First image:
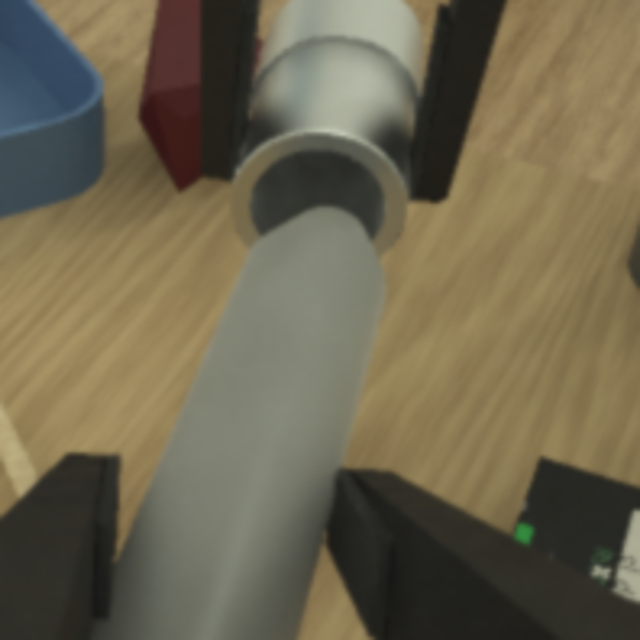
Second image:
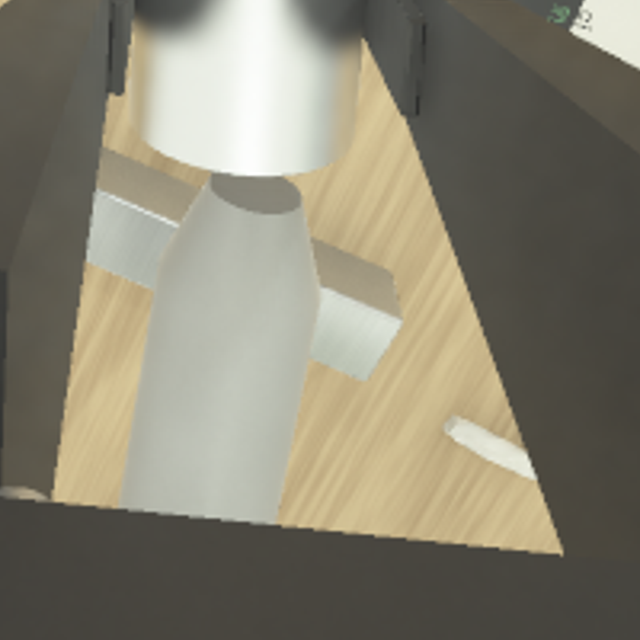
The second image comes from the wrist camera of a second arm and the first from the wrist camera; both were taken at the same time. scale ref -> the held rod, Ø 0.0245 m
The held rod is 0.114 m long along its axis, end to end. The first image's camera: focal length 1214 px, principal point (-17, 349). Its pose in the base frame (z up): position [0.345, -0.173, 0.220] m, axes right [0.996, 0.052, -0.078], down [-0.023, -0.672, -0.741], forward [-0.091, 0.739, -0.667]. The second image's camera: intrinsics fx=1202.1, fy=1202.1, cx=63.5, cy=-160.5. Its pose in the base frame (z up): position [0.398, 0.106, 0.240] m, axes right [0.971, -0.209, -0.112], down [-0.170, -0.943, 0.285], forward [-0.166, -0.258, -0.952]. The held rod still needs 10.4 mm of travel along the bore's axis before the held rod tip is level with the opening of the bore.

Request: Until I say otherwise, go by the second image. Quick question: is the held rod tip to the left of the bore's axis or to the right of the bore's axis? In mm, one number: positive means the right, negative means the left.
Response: 2.9
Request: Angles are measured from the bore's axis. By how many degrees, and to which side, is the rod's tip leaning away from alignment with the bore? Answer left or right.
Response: 5.5 degrees, right
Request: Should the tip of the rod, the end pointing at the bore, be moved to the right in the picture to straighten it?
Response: No
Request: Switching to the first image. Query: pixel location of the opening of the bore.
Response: (316, 208)
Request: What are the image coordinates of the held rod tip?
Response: (327, 240)
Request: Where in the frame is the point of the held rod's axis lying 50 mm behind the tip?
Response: (269, 411)
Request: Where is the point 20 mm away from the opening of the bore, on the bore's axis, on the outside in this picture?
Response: (306, 267)
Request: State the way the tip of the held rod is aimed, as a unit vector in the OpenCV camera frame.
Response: [0.38, -0.58, 0.72]
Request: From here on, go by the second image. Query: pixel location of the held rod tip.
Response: (255, 189)
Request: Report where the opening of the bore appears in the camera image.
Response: (240, 122)
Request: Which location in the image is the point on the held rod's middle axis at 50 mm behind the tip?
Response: (202, 476)
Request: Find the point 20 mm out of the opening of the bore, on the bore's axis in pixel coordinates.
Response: (231, 246)
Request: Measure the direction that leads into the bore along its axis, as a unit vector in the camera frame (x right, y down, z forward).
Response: [0.03, -0.97, -0.22]
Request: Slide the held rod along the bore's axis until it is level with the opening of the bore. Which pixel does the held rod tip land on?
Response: (260, 124)
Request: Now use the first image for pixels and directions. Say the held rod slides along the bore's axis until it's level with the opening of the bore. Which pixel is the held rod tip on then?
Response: (332, 210)
